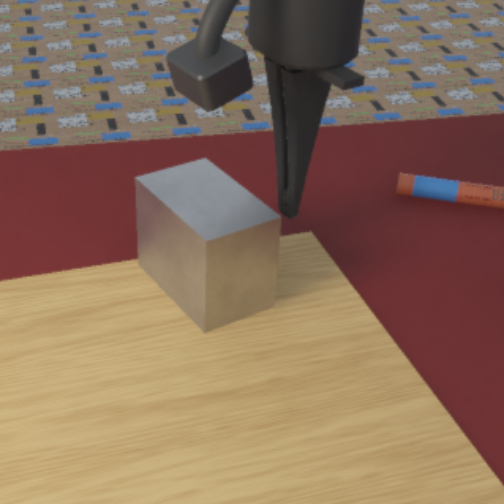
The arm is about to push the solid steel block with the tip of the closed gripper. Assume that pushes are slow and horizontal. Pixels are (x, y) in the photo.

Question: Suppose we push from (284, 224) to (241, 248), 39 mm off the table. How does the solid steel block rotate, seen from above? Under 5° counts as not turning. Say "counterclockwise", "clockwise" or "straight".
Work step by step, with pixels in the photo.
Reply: In the photo, it goes mostly left.
The center of mass is at (205, 242). Projected to the push's height, it's at (205, 234).
The push's line passes below the center of mass.
Pushing left, below the center of mass, turns it clockwise.
Answer: clockwise
